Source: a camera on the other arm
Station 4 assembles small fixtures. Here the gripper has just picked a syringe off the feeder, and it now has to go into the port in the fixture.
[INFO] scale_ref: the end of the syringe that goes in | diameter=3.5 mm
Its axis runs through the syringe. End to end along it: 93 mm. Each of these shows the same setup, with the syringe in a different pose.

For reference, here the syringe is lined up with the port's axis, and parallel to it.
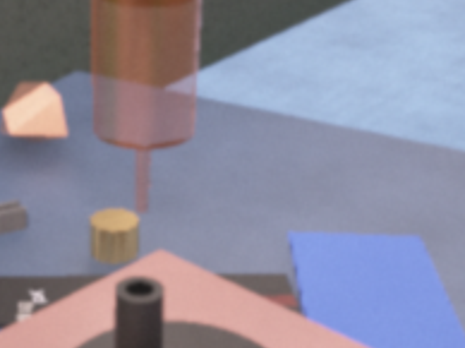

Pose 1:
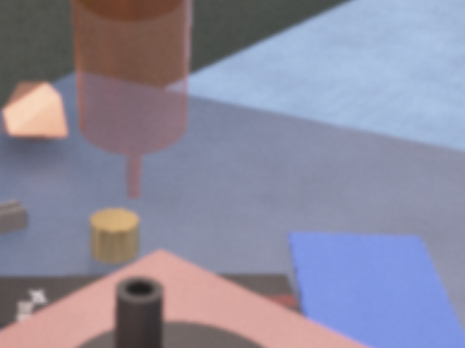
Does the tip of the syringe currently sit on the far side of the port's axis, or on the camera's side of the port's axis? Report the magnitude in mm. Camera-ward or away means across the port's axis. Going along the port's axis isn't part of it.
camera's side, 4 mm
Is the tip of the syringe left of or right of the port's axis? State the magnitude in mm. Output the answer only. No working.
left, 2 mm
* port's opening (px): [139, 288]
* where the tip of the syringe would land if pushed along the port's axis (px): [131, 298]
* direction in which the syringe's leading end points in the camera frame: [0.02, 0.73, 0.68]

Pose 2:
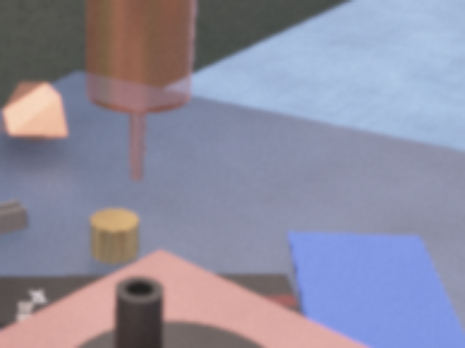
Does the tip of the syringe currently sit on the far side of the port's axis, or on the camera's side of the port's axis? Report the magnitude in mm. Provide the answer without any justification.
camera's side, 1 mm
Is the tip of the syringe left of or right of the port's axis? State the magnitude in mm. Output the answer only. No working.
left, 1 mm
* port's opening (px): [139, 288]
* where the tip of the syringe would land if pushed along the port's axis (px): [134, 290]
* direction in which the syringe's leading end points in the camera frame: [-0.02, 0.88, 0.47]

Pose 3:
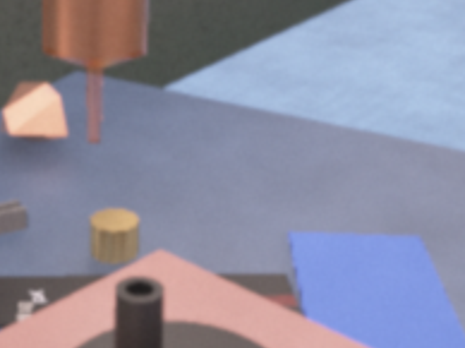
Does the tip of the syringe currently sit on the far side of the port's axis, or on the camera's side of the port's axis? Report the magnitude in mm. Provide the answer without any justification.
far side, 2 mm
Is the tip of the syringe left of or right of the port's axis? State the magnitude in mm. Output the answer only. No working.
left, 10 mm
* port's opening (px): [139, 288]
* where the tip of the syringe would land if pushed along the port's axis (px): [94, 283]
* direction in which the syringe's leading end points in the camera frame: [-0.02, 0.95, 0.31]
